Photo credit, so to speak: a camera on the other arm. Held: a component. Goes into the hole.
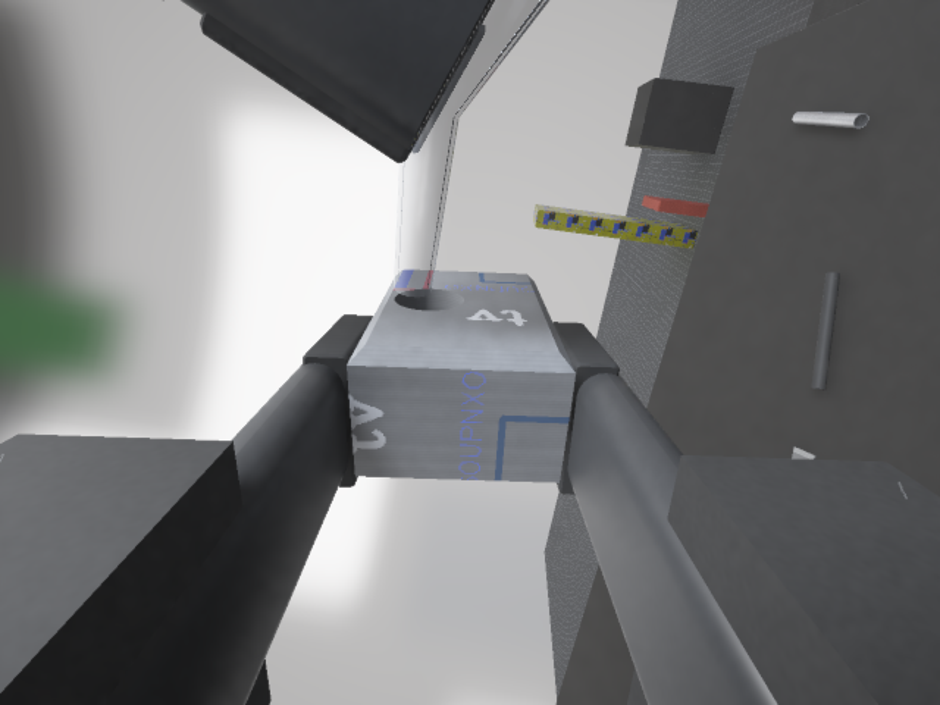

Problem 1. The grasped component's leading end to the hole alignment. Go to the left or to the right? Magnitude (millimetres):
Right, 3.4 mm
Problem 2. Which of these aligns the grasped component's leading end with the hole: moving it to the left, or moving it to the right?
Right
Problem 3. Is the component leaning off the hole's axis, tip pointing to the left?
Yes
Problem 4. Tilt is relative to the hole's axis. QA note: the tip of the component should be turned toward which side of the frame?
Right
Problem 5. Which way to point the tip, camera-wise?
Toward the camera.
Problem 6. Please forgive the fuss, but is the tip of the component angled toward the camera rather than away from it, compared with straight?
No
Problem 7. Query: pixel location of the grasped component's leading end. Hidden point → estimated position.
x=412, y=288
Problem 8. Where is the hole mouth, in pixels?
x=429, y=298
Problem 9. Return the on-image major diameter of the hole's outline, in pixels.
69 px
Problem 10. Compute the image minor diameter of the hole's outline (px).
22 px
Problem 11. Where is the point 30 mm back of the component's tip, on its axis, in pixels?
x=429, y=127
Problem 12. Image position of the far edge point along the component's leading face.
x=413, y=280
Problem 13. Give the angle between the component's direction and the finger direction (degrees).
66 degrees
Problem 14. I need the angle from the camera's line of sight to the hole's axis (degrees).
72 degrees
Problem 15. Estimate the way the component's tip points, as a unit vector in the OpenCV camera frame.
[-0.16, 0.83, 0.53]
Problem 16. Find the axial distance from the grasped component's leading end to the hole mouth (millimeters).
2.1 mm
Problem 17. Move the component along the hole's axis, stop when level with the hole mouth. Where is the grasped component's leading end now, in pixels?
x=412, y=298
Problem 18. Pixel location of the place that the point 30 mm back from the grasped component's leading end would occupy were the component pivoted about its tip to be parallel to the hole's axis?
x=410, y=124
